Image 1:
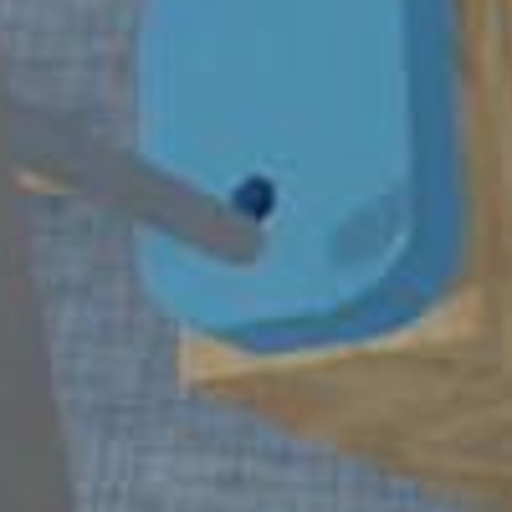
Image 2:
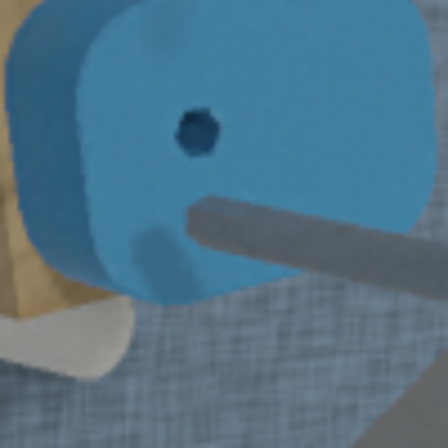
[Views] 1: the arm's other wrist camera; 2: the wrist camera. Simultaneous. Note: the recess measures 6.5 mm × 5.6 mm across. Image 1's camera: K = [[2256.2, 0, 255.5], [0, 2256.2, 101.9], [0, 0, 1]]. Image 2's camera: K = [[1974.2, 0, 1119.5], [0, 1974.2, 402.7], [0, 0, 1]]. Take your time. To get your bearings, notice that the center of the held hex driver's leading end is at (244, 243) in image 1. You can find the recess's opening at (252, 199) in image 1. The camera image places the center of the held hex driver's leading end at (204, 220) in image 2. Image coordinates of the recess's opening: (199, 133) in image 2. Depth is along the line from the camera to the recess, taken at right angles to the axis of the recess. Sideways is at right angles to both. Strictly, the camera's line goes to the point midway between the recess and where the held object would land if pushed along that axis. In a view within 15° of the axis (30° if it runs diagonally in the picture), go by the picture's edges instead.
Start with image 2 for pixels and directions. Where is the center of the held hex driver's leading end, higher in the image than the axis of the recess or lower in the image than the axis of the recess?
lower
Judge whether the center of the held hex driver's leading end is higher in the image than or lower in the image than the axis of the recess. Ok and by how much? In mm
lower, 9.8 mm
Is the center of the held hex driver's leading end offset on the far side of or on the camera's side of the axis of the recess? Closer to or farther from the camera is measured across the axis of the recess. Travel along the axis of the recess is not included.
camera's side
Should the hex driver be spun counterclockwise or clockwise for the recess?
Clockwise
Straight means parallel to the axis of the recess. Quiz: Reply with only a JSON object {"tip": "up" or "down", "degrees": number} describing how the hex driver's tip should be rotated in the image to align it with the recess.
{"tip": "up", "degrees": 2}
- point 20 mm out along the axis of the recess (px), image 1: (165, 148)
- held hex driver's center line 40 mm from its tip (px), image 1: (27, 136)
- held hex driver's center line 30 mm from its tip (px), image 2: (390, 261)
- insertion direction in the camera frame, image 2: [-0.87, -0.22, 0.43]
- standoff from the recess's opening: 13.2 mm
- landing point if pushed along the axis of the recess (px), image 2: (128, 200)
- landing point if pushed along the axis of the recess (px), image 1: (300, 274)
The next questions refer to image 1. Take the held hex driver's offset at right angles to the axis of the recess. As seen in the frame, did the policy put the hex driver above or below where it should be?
Below
